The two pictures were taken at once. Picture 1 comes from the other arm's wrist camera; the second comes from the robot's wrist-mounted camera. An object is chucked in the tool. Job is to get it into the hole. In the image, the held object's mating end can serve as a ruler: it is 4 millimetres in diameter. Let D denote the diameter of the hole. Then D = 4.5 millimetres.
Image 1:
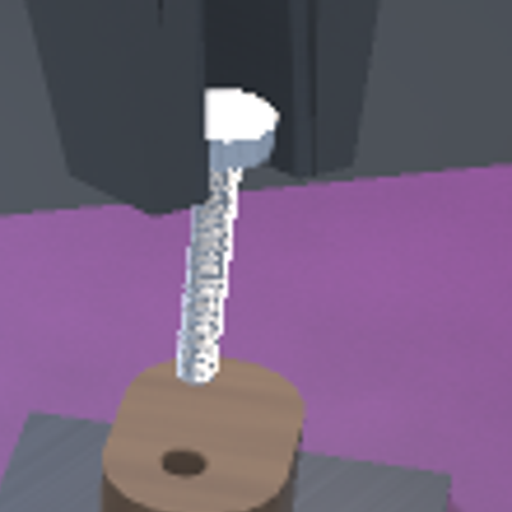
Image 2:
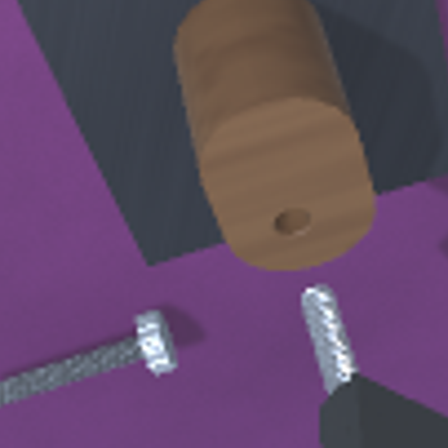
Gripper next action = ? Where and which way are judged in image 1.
It's lined up and straight, so push it straight in.
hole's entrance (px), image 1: (184, 462)
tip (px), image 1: (195, 374)
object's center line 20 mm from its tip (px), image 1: (214, 207)
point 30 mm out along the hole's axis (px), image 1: (206, 214)
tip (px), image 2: (316, 295)
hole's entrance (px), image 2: (292, 223)
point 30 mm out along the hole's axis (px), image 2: (348, 425)
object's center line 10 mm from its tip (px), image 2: (337, 364)
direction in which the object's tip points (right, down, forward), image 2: [-0.28, -0.81, 0.51]
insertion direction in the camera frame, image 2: [-0.25, -0.81, 0.53]
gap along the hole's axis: 11.5 mm
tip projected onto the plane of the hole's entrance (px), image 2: (296, 224)
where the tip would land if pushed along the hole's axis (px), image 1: (187, 465)
